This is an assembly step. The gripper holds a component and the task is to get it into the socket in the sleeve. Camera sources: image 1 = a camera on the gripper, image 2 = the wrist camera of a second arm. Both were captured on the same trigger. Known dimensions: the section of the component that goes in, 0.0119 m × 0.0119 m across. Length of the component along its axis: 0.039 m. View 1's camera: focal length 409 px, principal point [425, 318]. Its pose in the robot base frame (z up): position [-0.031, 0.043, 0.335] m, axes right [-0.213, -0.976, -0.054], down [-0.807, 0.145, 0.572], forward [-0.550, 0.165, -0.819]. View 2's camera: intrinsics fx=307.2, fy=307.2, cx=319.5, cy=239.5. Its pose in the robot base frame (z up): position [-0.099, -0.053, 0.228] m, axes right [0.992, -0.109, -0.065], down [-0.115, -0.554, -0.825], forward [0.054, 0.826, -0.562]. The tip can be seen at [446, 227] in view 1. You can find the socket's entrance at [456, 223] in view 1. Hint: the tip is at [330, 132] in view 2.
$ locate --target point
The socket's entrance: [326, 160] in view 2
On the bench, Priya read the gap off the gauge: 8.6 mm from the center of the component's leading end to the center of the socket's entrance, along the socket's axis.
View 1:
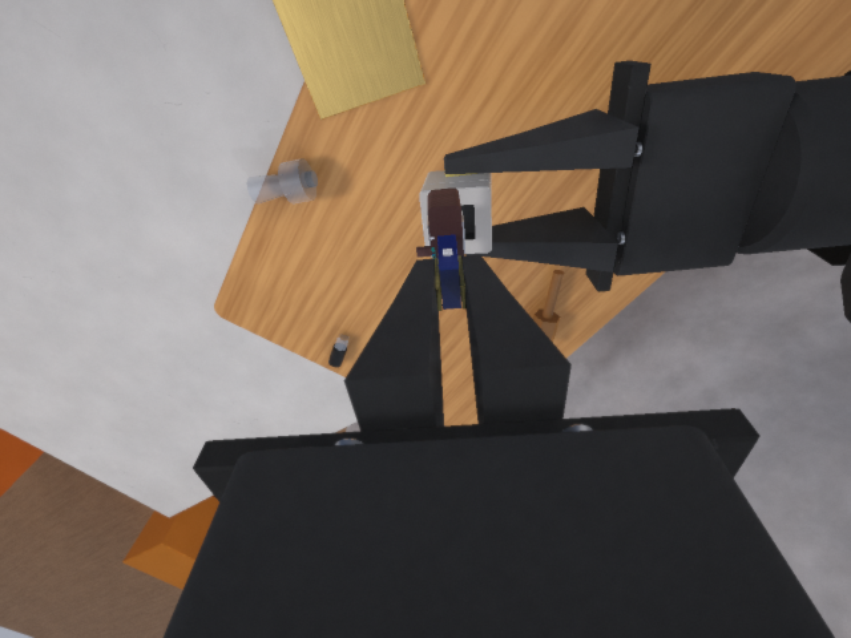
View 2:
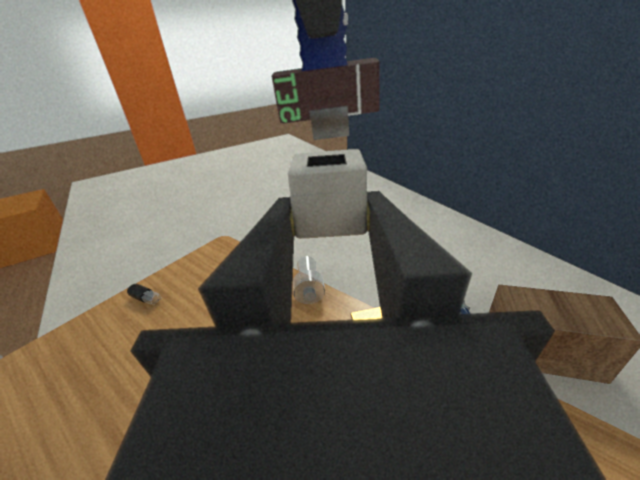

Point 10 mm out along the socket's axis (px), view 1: [454, 234]
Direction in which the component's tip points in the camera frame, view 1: [0.01, -0.61, 0.79]
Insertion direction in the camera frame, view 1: [0.13, -0.58, 0.80]
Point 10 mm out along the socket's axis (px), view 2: [324, 130]
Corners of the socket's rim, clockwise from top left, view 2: [308, 156], [344, 153], [347, 164], [306, 167]
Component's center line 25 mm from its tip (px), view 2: [322, 48]
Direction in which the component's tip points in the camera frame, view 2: [0.12, 0.80, 0.59]
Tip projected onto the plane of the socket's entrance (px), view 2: [332, 157]
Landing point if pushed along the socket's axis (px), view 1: [448, 218]
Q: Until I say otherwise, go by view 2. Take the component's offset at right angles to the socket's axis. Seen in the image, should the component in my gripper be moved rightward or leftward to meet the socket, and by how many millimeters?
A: Leftward, 2.1 mm
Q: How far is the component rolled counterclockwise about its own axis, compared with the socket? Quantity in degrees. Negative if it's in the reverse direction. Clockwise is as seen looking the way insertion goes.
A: 0
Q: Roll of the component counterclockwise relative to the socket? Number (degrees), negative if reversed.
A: 0
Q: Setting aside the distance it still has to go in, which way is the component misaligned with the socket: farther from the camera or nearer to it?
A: Farther
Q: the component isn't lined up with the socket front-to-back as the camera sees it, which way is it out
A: back, away from the camera
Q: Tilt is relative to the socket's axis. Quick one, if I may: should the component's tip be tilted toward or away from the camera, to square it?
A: Toward
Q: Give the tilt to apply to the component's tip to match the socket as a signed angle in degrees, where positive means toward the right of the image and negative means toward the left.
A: -3°
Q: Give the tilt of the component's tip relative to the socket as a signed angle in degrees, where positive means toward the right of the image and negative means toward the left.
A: +3°
